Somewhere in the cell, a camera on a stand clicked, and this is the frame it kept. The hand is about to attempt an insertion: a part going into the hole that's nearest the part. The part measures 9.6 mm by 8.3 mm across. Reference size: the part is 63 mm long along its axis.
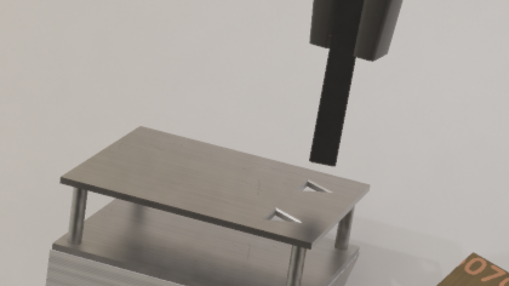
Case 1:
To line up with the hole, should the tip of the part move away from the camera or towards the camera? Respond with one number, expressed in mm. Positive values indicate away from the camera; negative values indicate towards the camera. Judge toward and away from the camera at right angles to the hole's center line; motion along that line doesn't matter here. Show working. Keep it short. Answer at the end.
Tip at (322, 162), hole at (312, 187)
Gap along the axis ≈ 11.1 mm
Pushed straight in, it lands at (317, 191)
Its miss has a component of 3.7 px towards the camera
Scale that way ≈ 0.97 px/mm
Offset = 3.7 / 0.97 = 3.8 mm
Answer: 3.8
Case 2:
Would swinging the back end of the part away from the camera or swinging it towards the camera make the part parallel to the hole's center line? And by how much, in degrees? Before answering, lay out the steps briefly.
If it were straight, the part would be seen about 71° from end-on
It's seen about 71° from end-on
Its back end leans 71 - 71 = 0°
Answer: 0 degrees
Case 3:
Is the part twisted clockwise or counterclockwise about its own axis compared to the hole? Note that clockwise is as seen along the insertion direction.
Clockwise
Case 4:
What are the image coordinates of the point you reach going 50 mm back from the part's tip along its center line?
(347, 26)
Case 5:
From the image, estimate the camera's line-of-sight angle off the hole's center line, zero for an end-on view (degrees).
70 degrees
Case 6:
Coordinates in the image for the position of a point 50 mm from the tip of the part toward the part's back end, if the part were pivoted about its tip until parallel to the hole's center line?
(345, 26)
